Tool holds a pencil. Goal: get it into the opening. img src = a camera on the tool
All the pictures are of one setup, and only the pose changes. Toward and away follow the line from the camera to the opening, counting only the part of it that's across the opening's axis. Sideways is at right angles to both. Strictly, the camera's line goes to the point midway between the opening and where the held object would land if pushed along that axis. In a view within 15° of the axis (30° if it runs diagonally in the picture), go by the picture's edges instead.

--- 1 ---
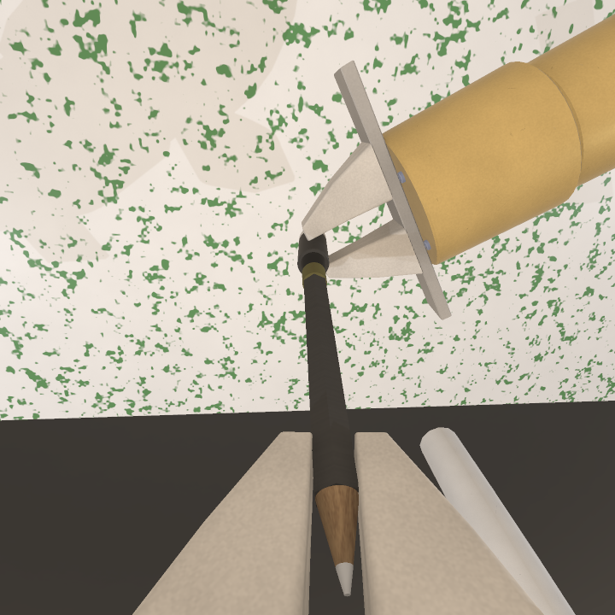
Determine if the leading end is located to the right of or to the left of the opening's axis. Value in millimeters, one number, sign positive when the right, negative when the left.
0.0

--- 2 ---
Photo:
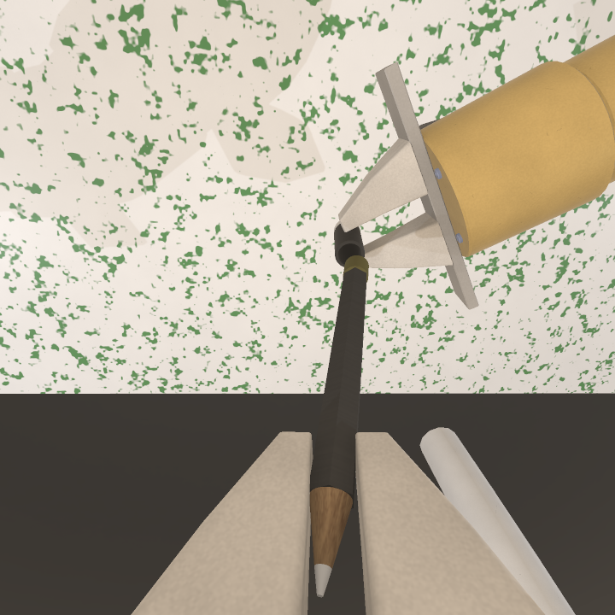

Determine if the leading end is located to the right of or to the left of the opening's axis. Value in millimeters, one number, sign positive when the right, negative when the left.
2.5

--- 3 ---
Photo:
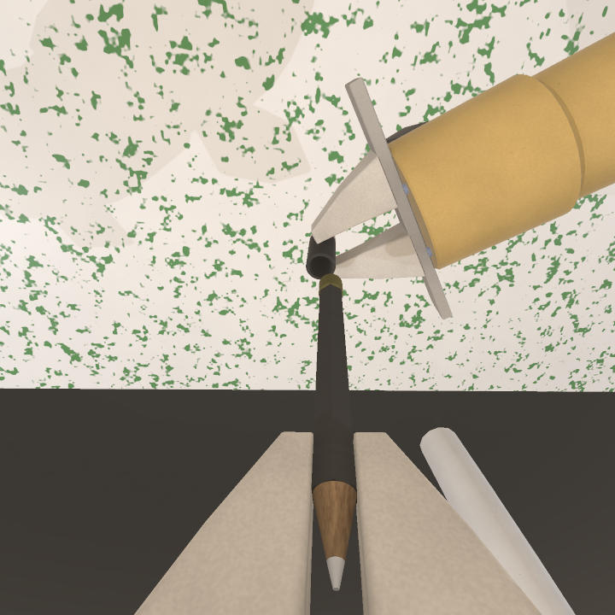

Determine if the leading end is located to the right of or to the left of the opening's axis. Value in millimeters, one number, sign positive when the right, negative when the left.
5.2

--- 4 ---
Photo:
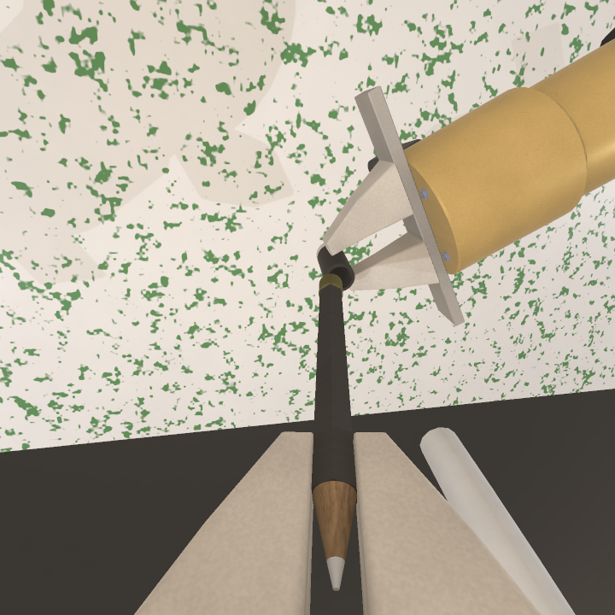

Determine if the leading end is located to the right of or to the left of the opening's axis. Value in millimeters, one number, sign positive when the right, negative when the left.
-4.9

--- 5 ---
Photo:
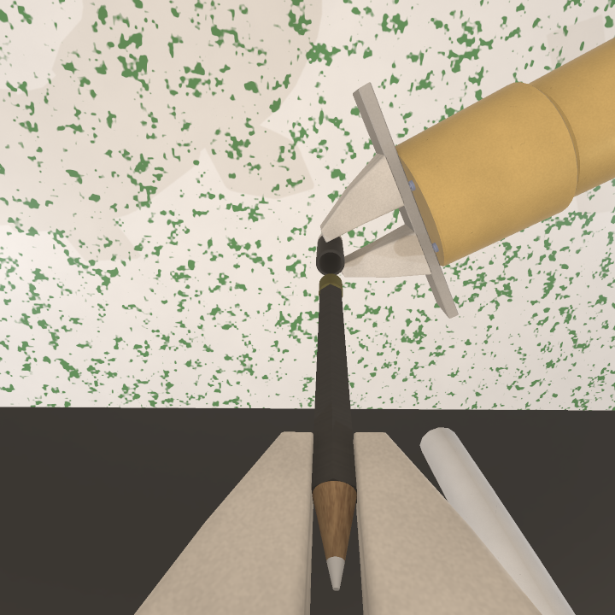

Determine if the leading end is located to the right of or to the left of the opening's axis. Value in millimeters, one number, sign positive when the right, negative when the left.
0.0

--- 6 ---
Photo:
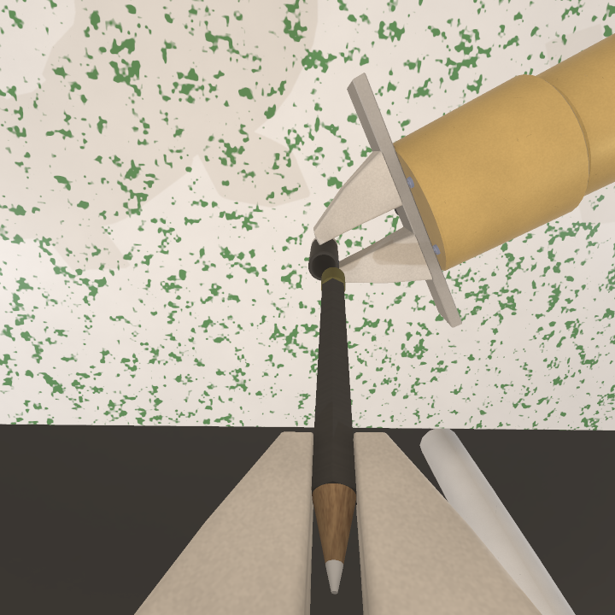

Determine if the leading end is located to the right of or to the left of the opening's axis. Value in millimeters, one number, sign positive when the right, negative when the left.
4.5
